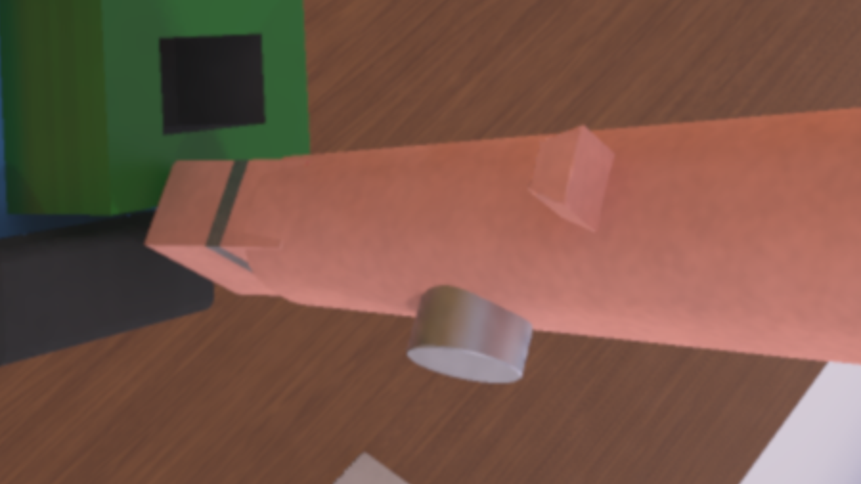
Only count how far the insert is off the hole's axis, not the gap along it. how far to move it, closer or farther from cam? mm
farther, 1.2 mm
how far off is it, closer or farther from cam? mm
closer, 1.2 mm
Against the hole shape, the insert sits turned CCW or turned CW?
CW
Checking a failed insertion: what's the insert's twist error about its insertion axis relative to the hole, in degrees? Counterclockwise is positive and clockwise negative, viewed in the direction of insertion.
-30°
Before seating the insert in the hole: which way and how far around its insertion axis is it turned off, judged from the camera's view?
clockwise 30°
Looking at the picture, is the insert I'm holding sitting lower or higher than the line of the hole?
lower
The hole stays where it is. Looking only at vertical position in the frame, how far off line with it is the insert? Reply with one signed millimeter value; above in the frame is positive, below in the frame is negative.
-9.8 mm
